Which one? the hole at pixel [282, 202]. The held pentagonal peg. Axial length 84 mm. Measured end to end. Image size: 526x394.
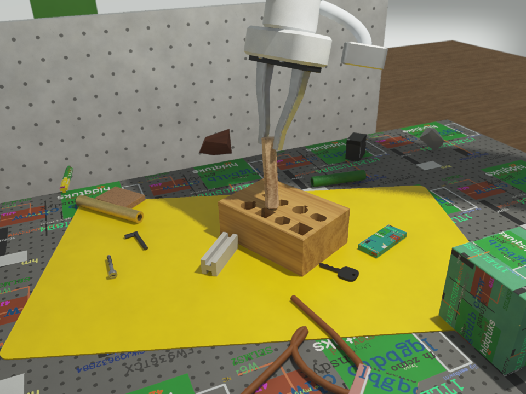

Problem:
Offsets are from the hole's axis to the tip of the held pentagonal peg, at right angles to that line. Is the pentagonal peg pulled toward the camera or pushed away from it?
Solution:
pulled
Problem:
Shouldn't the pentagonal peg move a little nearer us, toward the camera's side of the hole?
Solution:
No
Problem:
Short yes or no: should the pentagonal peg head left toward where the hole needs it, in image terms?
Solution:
No
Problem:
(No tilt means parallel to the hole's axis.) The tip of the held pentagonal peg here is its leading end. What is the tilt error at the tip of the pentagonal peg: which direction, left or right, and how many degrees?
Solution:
Right, 2°
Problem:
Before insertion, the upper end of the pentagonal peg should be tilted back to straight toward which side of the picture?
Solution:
Right
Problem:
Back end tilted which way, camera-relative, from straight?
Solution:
Away from the camera.
